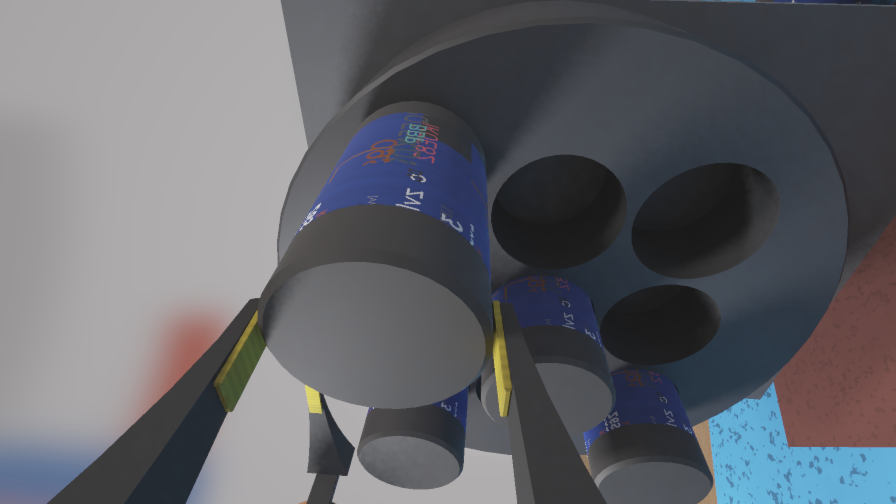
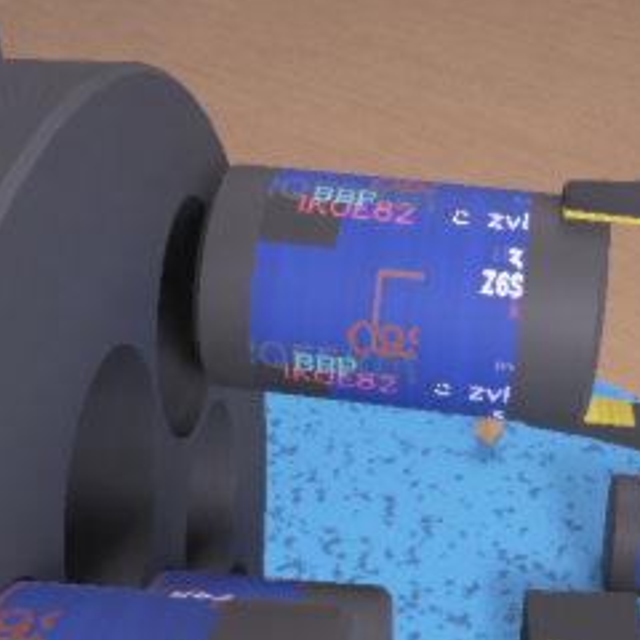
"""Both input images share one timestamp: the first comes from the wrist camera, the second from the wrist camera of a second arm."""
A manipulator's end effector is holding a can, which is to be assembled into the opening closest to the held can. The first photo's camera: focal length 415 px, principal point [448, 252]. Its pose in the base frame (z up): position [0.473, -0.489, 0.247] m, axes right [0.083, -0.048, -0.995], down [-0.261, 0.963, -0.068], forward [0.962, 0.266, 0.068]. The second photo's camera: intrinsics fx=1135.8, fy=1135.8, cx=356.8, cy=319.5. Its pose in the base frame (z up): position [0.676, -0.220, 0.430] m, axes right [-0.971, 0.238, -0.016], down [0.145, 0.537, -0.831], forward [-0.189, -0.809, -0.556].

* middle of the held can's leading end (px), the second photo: [221, 274]
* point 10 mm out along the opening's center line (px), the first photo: [414, 219]

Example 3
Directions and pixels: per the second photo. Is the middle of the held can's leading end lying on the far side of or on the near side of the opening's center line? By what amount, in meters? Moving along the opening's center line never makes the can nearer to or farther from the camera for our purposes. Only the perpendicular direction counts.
far side, 0.0185 m

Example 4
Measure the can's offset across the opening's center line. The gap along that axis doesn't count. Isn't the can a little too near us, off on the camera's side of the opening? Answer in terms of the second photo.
No

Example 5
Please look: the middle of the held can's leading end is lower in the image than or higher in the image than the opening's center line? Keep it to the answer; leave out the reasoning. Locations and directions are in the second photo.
higher
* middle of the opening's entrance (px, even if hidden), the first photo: [418, 208]

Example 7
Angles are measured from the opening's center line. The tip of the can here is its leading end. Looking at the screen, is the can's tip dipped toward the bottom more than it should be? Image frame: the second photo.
No

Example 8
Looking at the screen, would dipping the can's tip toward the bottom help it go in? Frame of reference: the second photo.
Yes
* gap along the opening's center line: 0.0032 m
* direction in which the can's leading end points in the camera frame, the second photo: [-0.99, -0.11, 0.11]
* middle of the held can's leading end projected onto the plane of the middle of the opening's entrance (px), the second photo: [209, 273]
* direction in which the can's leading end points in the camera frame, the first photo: [0.05, -0.61, 0.79]
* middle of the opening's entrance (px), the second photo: [190, 317]

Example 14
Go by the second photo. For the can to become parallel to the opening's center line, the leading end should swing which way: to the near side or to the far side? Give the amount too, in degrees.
near side, 1°
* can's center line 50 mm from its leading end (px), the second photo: [411, 294]
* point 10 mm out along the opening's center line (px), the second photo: [230, 318]
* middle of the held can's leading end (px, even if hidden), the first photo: [417, 168]
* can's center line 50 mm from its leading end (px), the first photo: [401, 236]
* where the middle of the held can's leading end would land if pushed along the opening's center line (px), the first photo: [418, 165]
